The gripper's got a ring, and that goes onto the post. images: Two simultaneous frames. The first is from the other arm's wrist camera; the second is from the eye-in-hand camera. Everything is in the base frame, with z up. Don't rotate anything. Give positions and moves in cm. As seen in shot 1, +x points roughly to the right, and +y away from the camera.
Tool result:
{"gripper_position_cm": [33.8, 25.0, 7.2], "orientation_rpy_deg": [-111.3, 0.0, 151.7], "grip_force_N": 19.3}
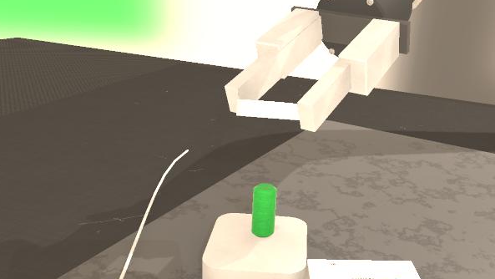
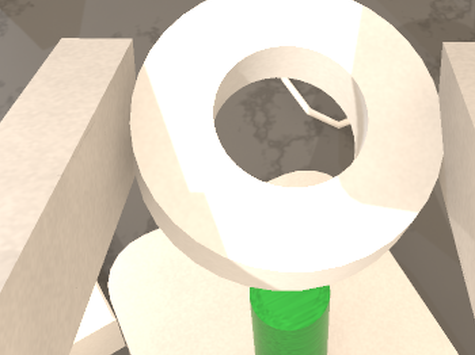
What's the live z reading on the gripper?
7.2 cm
